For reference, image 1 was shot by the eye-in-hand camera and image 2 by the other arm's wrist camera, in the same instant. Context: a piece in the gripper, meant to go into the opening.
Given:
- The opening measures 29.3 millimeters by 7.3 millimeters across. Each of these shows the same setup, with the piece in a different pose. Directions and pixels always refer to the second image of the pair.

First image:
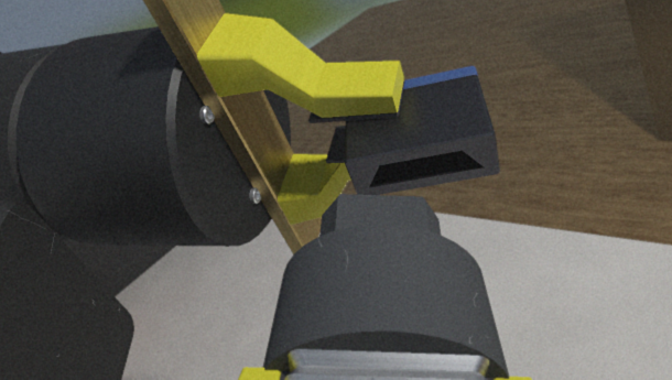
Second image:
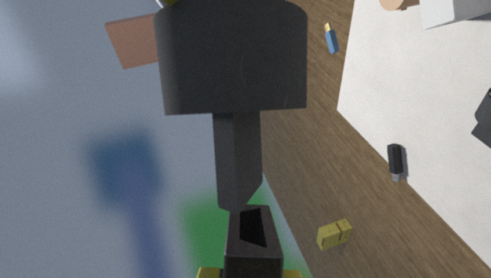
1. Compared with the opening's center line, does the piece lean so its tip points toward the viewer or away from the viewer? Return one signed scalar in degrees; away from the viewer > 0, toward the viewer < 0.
0
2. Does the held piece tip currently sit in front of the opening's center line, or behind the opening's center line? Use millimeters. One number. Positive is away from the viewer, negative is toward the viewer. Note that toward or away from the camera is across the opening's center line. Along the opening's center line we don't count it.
-10.4
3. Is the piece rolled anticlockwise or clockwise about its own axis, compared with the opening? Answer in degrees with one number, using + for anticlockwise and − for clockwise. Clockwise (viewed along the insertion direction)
-16
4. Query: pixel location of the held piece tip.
(241, 196)

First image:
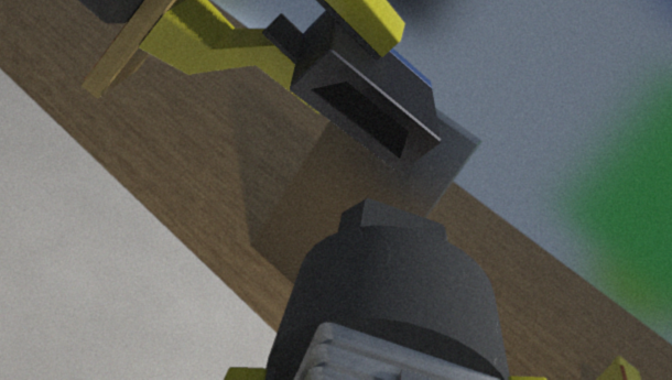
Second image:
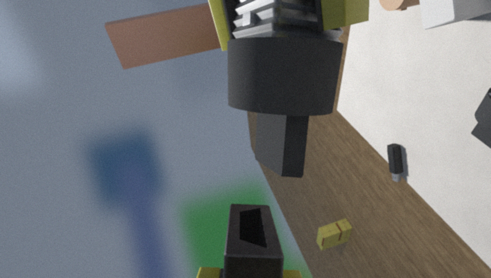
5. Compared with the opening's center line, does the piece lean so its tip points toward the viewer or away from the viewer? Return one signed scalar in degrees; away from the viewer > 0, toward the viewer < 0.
8
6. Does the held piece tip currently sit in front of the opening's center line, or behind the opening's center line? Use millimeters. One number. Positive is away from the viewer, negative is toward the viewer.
19.5
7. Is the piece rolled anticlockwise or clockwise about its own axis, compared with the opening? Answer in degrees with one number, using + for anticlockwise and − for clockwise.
25
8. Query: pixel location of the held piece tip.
(273, 166)

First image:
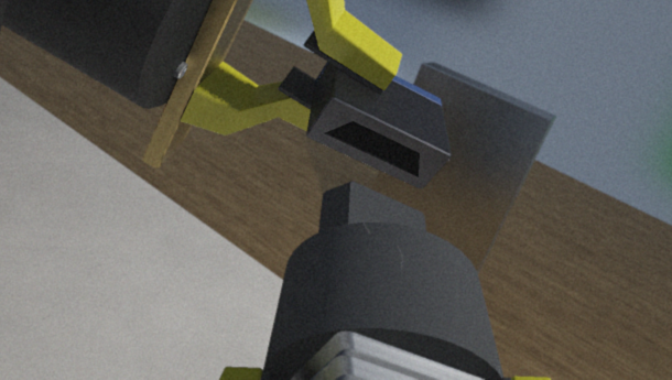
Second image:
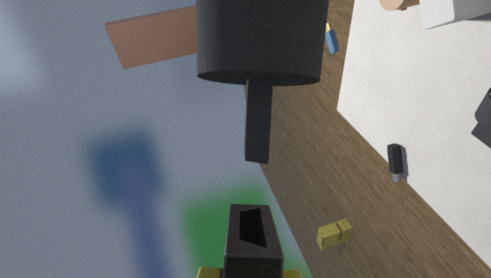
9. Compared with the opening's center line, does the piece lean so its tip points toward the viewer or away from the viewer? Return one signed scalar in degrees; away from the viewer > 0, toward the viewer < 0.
0
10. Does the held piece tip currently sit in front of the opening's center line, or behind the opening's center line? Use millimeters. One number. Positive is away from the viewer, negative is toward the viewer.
0.0
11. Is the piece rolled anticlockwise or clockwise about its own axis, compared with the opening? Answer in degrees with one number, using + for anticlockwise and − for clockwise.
0
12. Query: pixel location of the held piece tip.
(254, 155)

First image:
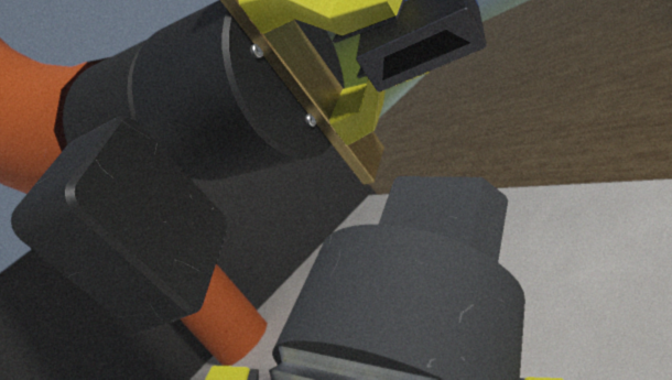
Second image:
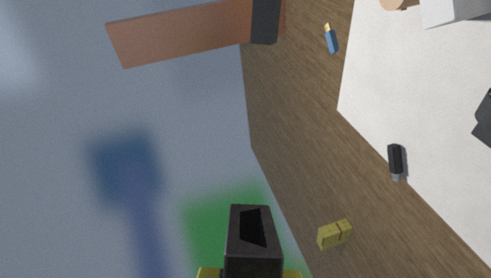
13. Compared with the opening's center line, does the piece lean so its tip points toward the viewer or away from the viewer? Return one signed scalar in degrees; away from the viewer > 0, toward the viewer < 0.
16
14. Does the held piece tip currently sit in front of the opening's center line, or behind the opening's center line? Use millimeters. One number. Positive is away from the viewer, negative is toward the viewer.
4.5
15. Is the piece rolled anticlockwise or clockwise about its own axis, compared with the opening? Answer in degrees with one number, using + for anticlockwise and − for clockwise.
-10
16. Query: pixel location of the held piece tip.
(264, 43)

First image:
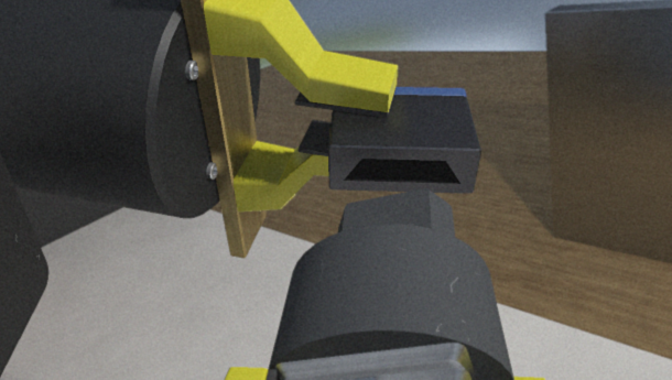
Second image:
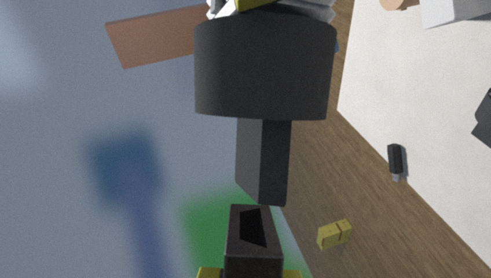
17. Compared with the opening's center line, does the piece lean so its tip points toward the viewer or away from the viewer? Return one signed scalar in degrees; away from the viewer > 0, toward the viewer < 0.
2
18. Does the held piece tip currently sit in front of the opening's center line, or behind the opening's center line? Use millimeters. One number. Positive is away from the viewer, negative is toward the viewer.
-3.5
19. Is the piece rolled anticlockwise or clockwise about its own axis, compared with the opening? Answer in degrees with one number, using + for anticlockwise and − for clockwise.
19
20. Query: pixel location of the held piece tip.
(254, 191)

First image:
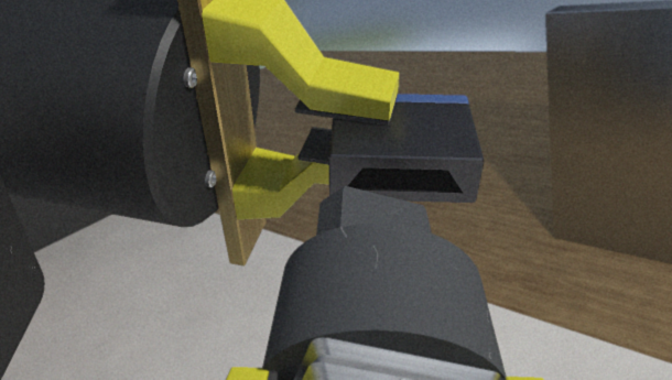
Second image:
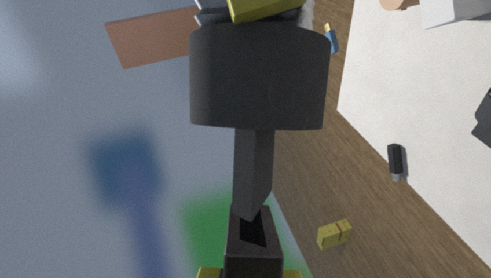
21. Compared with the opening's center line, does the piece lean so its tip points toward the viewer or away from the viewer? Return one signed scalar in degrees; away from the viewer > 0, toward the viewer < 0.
0
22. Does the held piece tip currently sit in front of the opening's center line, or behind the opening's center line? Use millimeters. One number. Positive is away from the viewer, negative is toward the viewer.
-5.9
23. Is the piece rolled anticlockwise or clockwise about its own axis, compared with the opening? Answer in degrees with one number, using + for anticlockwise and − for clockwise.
-17
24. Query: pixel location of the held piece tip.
(252, 203)
